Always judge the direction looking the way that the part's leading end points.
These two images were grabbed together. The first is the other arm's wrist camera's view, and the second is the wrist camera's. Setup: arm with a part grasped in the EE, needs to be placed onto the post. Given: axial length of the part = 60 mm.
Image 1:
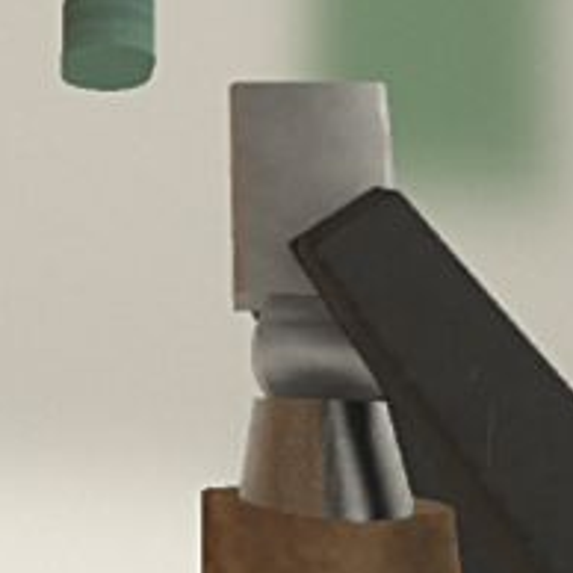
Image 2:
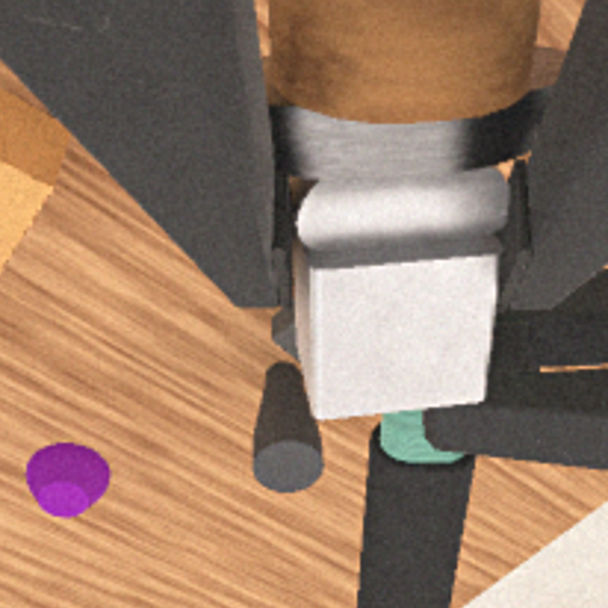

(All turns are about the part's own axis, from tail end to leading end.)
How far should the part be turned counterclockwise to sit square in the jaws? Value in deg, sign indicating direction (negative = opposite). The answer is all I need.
-10
